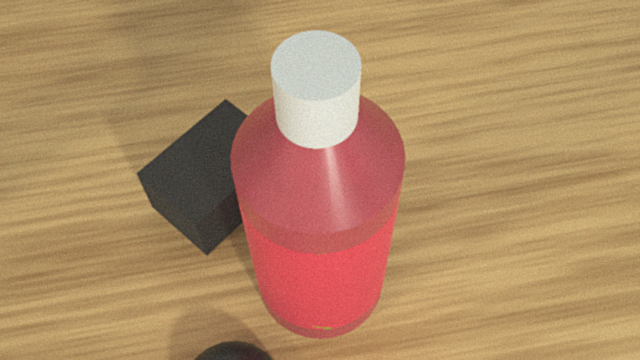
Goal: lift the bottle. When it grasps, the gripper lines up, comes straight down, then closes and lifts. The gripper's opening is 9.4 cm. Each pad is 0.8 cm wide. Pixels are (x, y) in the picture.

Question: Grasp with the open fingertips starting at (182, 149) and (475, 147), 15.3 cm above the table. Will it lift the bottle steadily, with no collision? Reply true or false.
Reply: false
